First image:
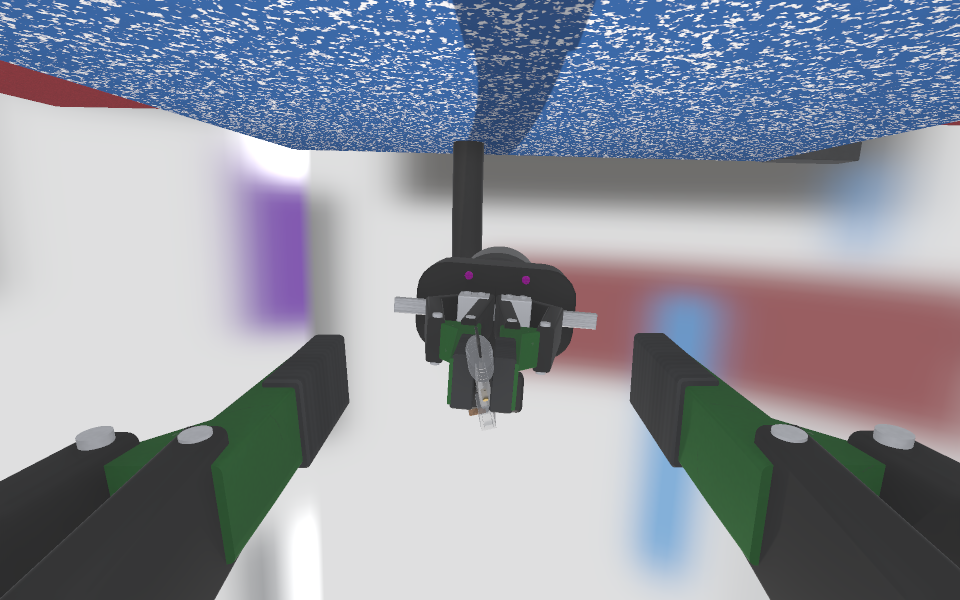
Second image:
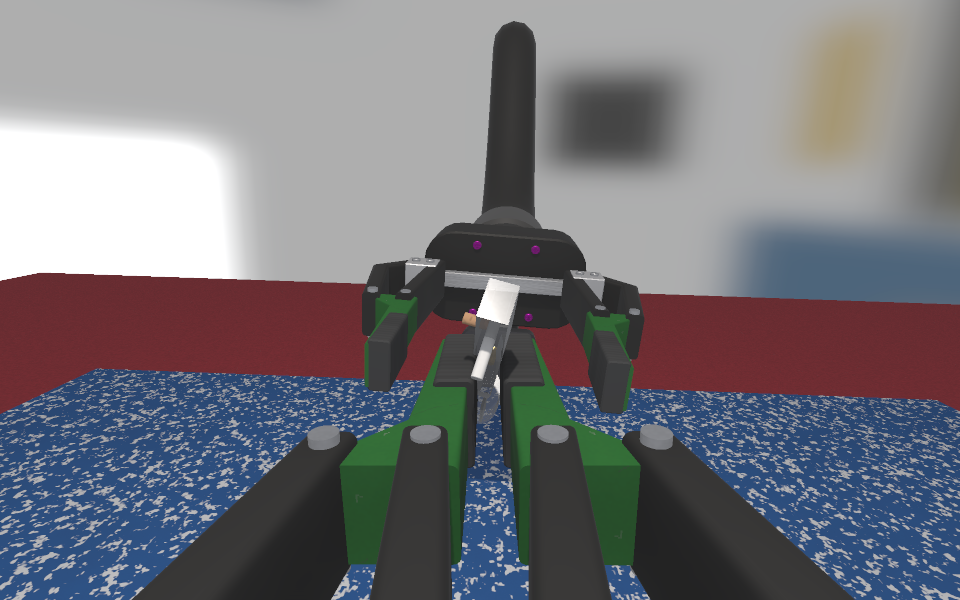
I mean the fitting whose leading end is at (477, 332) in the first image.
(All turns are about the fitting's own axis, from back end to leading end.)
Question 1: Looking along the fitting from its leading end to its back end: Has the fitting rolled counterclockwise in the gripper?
Yes
